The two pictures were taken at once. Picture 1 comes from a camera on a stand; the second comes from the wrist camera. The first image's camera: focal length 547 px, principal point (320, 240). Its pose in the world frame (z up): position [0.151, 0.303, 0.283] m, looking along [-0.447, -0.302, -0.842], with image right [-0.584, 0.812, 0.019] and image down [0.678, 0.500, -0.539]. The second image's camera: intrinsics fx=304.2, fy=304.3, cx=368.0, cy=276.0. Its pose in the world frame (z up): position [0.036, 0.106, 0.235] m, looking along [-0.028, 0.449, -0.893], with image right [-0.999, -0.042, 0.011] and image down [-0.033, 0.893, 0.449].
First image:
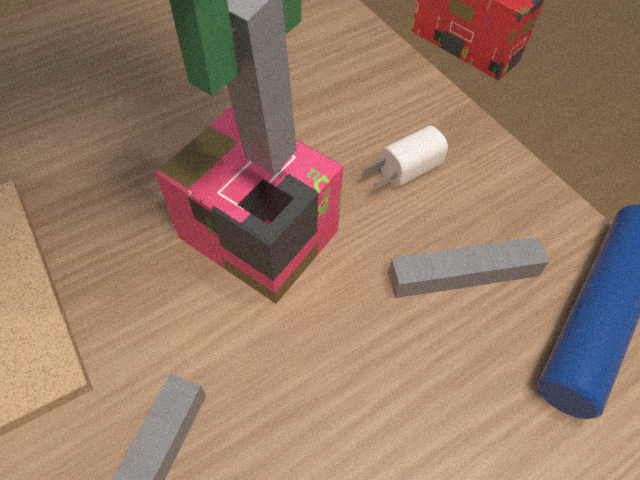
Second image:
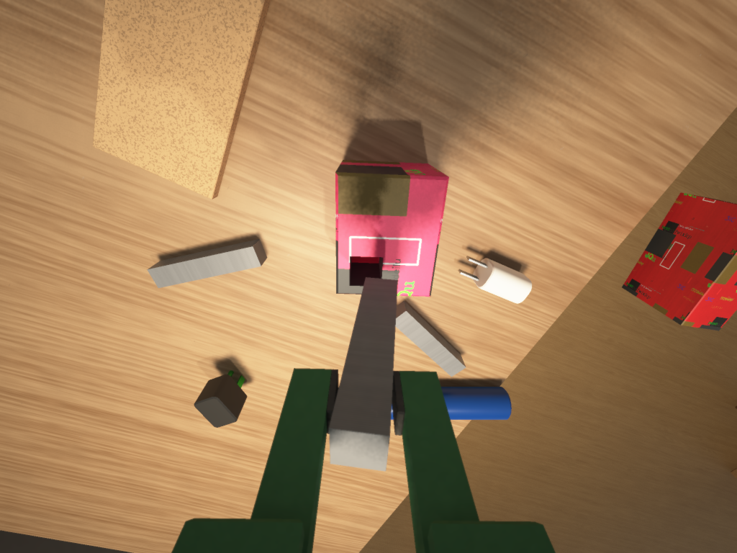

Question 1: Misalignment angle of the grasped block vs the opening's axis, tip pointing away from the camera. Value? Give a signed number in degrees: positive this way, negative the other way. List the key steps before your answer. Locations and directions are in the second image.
If it were straight, the grasped block would be seen about 30° from end-on
It's seen about 32° from end-on
Its back end leans 32 - 30 = 2° further from the camera, so its tip points nearer to the camera
=> -2
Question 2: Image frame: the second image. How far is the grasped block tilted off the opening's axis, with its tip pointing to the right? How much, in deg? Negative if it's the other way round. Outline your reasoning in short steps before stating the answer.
Tip at (380, 292)
50 mm back along its center line: (371, 357)
If it were straight, that would be at (386, 354)
The difference has a component of 15.1 px to the left
At about 2.5 px/mm, that's 15.1 / 2.5 = 6.0 mm
Its back end leans asin(6.0 / 50) = 7° that way, so its tip points to the right
=> 7
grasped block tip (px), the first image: (271, 154)
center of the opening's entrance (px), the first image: (265, 201)
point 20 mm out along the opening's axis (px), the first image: (263, 175)
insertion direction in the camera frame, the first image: [-0.02, 0.54, 0.84]
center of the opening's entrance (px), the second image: (365, 271)
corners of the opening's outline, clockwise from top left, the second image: (349, 256), (383, 257), (381, 286), (349, 285)
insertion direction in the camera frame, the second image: [-0.01, -0.45, 0.89]
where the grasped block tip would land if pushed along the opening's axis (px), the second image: (378, 270)
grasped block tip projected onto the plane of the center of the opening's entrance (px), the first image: (274, 190)
